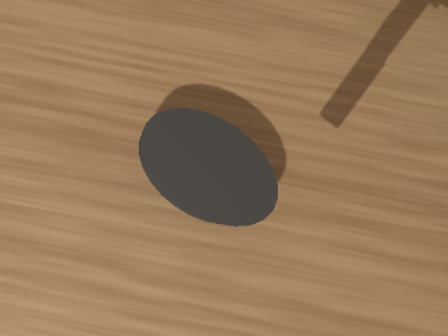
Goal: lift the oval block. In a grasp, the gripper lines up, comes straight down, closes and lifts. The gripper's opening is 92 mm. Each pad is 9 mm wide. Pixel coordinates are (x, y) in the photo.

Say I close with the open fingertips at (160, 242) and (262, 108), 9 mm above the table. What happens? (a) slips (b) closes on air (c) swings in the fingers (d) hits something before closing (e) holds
e
